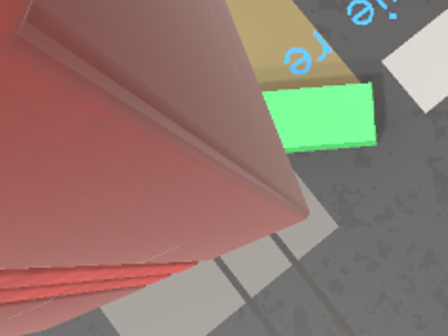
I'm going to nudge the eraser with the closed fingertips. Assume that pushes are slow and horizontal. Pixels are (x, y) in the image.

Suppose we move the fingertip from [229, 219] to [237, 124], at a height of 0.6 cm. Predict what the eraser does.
It slides, and turns clockwise by about 40° (seen from above).
